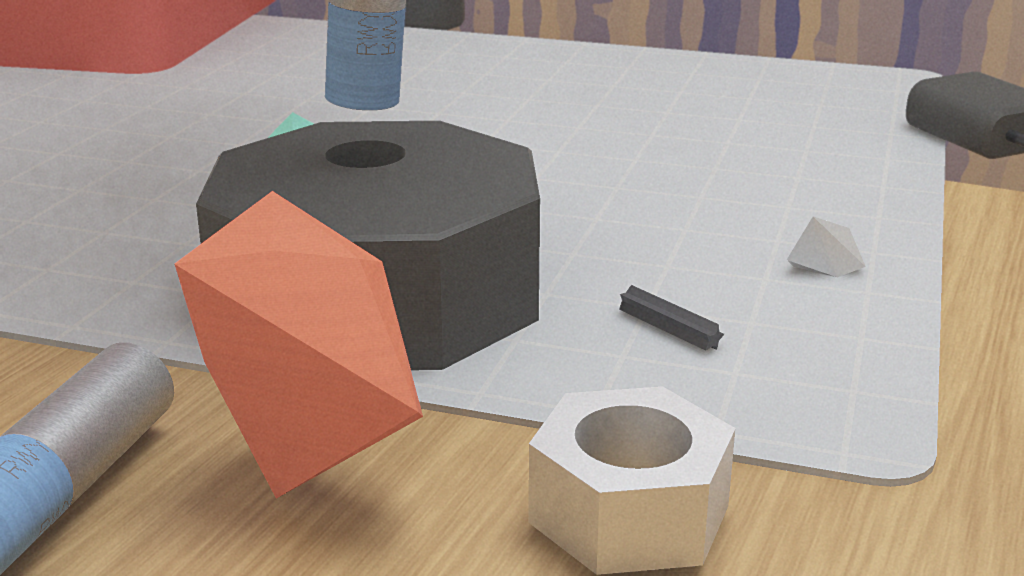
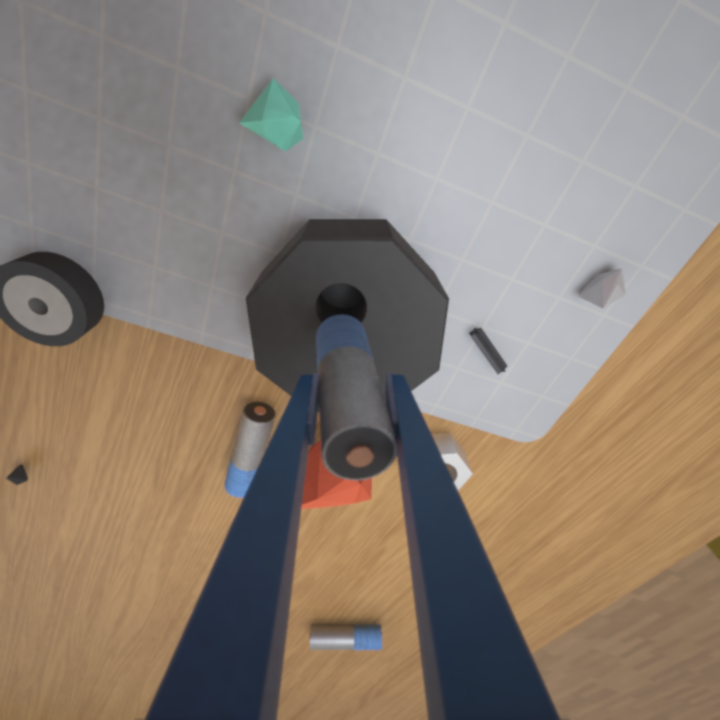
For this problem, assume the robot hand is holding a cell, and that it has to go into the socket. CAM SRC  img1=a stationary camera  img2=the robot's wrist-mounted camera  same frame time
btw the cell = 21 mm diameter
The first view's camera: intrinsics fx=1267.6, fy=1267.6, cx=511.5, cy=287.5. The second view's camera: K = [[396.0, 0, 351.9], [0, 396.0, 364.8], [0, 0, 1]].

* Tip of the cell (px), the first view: (362,99)
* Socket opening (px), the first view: (365,153)
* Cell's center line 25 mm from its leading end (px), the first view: (366,11)
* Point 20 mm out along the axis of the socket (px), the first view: (362,87)
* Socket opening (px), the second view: (341,308)
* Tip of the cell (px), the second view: (340,337)
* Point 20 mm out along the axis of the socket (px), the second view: (340,327)
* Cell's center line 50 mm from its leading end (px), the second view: (352,409)
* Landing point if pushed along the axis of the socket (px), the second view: (341,319)
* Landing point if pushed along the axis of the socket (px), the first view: (365,160)

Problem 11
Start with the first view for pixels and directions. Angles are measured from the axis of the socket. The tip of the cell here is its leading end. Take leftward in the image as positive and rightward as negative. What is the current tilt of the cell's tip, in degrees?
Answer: 5.7°

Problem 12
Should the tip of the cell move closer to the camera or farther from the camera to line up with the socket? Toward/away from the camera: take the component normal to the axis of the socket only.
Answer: Farther

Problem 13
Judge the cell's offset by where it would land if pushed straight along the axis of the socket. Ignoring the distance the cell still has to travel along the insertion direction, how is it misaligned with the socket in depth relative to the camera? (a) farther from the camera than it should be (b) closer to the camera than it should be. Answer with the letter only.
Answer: b

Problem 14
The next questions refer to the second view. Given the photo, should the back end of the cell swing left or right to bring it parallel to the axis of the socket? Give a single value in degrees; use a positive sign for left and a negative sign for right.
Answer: 5.7

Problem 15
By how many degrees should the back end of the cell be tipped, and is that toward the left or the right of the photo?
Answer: 5.7°, toward the left.
